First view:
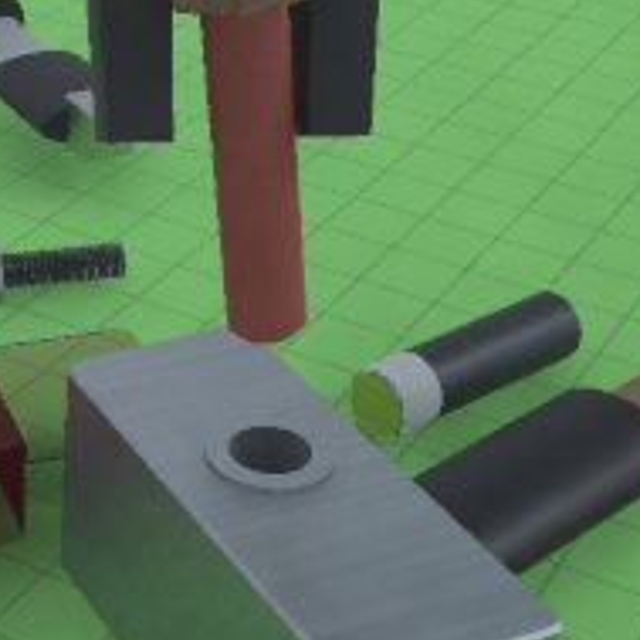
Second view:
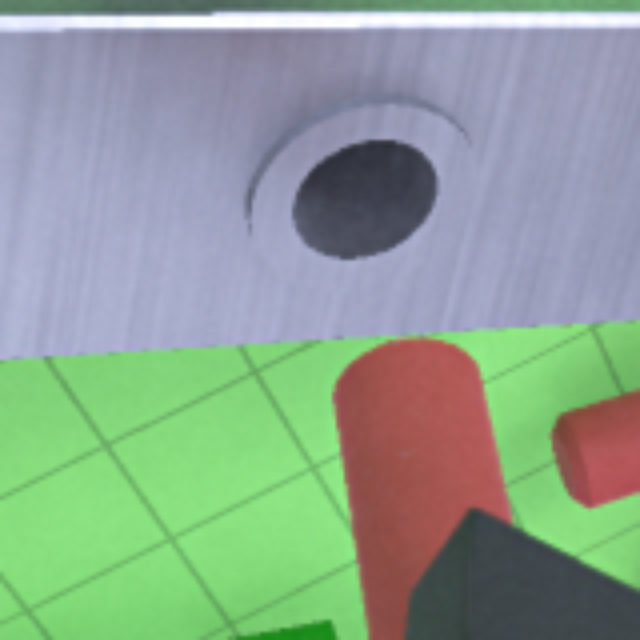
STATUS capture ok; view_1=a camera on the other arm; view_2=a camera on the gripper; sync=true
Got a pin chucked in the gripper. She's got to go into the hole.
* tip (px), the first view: (267, 330)
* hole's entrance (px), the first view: (269, 449)
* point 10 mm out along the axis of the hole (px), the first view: (276, 392)
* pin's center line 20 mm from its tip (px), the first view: (257, 197)
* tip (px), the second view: (404, 375)
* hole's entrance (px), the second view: (365, 200)
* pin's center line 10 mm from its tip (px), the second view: (424, 483)
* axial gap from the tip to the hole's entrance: 19.3 mm
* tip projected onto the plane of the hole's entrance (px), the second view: (336, 212)
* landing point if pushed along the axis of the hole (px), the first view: (255, 443)
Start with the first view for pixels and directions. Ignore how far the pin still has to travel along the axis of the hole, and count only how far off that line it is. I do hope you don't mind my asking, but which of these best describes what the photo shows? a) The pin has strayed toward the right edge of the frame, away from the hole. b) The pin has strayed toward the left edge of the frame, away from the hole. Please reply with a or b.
b
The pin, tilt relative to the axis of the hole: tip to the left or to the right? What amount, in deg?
9° right
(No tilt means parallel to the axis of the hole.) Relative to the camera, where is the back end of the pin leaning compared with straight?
Away from the camera
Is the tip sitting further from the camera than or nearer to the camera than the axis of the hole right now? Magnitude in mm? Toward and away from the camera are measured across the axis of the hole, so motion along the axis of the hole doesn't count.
1.2 mm further
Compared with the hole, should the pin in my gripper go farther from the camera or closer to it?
It should go closer to the camera.
